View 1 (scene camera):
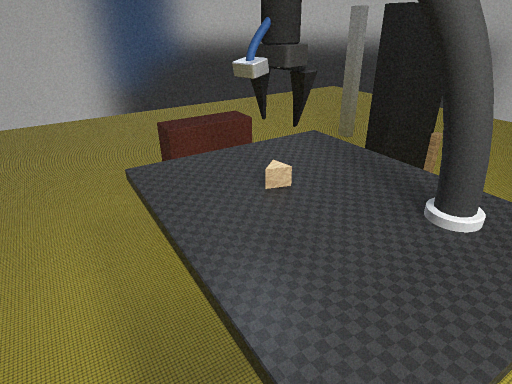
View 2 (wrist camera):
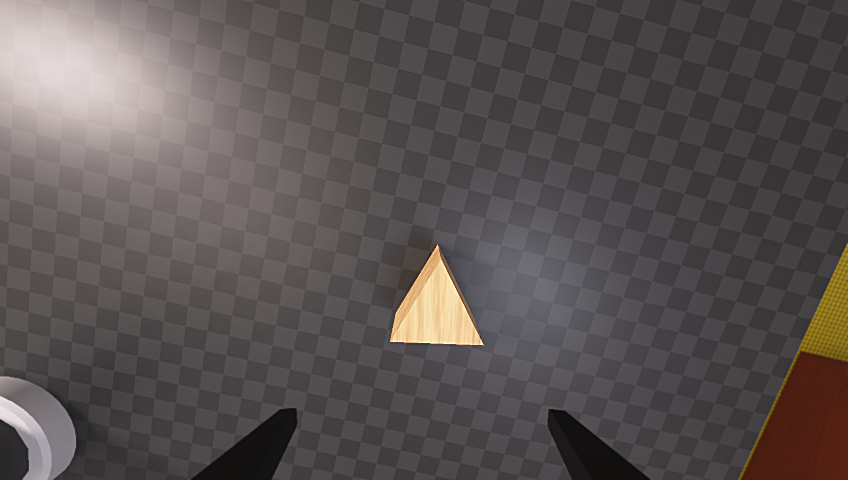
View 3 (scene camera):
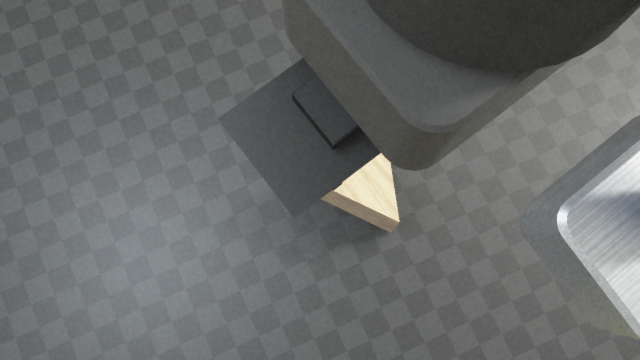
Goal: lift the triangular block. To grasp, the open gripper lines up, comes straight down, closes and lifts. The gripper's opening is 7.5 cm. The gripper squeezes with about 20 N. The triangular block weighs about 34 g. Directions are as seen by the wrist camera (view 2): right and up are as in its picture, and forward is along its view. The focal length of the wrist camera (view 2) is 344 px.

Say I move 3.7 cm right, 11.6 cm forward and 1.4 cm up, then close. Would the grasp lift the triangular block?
No

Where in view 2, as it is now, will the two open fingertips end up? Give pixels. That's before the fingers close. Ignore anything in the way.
[421, 301] and [539, 301]

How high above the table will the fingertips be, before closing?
1.7 cm

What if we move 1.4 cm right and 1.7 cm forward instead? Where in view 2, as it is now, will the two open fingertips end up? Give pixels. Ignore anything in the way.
[356, 391] and [571, 392]

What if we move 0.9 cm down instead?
[297, 446] and [548, 448]

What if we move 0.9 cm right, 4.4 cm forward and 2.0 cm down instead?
[356, 411] and [532, 412]

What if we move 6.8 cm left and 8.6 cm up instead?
[67, 127] and [318, 128]

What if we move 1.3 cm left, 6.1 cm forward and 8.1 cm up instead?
[317, 179] and [475, 180]

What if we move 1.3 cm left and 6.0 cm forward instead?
[315, 350] and [473, 351]

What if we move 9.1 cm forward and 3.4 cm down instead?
[356, 393] and [489, 393]
